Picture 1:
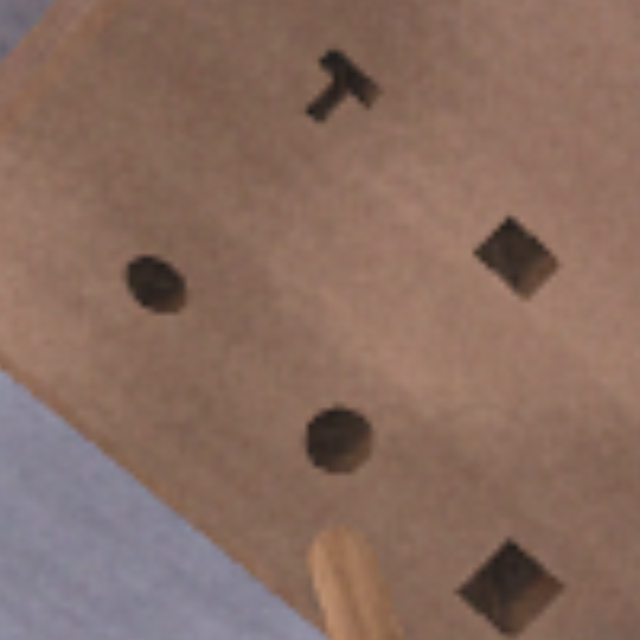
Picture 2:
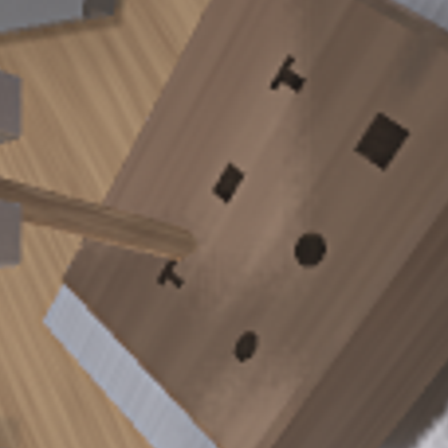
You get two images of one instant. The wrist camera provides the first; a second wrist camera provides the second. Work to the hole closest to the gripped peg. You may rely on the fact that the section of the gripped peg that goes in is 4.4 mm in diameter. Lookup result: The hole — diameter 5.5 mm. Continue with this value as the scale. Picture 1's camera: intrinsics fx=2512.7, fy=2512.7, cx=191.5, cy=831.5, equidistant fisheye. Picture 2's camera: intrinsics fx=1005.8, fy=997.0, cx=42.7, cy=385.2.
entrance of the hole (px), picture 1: (339, 441)
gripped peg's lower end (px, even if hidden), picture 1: (335, 542)
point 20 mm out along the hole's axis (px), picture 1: (355, 535)
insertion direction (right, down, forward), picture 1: [0.00, -0.47, 0.88]
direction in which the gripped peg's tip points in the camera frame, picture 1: [-0.07, -0.48, 0.88]
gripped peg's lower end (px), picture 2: (193, 247)
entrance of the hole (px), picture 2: (310, 249)
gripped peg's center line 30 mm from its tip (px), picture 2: (28, 204)
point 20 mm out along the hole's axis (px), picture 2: (228, 236)
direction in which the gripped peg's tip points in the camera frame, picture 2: [0.73, 0.07, 0.68]
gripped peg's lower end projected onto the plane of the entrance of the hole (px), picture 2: (300, 262)
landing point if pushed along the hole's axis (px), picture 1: (316, 419)

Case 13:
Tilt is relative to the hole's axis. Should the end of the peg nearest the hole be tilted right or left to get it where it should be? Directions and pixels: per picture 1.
right

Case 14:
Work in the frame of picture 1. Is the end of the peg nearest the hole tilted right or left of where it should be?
left

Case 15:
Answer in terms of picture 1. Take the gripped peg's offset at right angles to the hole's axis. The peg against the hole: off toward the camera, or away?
toward the camera

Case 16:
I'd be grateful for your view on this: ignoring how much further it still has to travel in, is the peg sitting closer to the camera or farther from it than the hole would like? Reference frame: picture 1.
closer

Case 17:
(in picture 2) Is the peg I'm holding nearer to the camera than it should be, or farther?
It's farther than it should be.

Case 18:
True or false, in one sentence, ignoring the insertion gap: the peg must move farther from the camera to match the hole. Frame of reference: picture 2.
False, it must not move farther from the camera.
